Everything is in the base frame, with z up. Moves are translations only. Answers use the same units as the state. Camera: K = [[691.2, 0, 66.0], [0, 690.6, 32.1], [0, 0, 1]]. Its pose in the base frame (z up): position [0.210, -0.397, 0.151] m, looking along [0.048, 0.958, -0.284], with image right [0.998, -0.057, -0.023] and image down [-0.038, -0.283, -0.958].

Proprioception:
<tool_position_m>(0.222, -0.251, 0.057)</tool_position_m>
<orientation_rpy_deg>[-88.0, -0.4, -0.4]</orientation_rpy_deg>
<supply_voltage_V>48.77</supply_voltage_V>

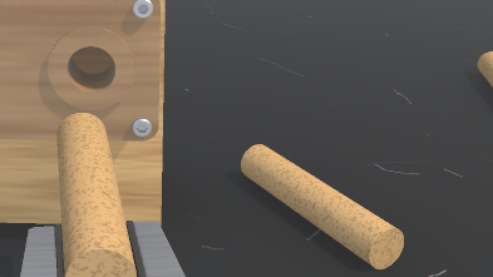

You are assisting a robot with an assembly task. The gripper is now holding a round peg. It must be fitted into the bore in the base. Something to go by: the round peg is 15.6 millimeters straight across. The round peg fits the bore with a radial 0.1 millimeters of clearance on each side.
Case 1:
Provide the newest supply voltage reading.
48.77 V
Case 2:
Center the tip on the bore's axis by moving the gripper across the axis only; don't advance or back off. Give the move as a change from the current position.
(0.003, 0.000, 0.017)
